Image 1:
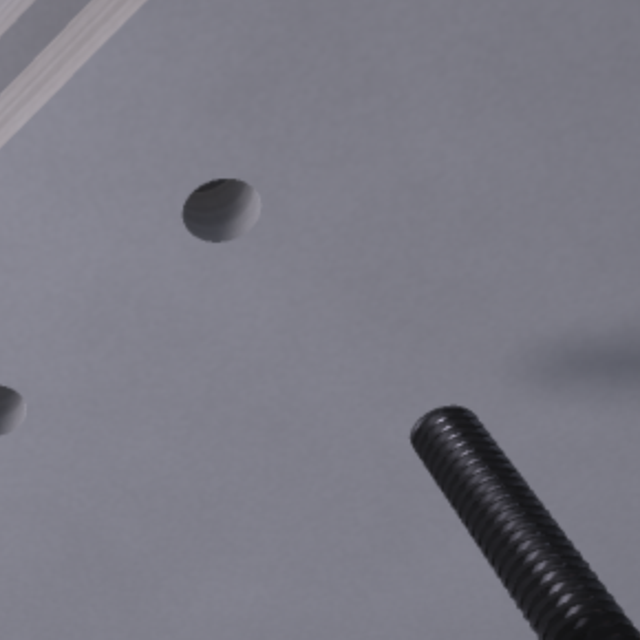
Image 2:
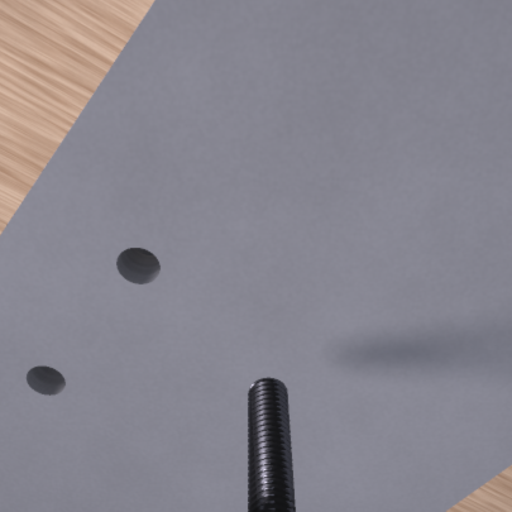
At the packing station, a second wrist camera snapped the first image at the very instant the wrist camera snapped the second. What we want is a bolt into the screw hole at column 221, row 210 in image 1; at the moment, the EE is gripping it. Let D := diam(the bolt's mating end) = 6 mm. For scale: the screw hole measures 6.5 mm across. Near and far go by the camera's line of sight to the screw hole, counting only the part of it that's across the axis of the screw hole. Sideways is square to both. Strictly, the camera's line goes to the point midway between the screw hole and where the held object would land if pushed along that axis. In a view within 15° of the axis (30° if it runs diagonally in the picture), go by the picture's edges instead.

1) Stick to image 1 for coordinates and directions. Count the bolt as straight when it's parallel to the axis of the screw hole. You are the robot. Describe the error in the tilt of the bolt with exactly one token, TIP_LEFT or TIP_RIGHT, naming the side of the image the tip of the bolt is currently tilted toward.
TIP_LEFT
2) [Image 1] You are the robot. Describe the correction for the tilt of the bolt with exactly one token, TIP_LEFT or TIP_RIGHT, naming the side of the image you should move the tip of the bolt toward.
TIP_RIGHT
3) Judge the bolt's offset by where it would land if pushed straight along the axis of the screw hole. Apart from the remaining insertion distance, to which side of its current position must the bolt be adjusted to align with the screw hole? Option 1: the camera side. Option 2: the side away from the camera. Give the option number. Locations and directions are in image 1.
1
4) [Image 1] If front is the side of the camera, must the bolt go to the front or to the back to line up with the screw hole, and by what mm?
To the front, 24.5 mm.
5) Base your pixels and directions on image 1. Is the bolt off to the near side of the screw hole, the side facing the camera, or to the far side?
far
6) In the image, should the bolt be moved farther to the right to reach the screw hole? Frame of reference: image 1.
No
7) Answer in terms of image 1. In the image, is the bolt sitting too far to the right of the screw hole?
Yes
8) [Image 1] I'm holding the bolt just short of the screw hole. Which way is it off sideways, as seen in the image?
Right.
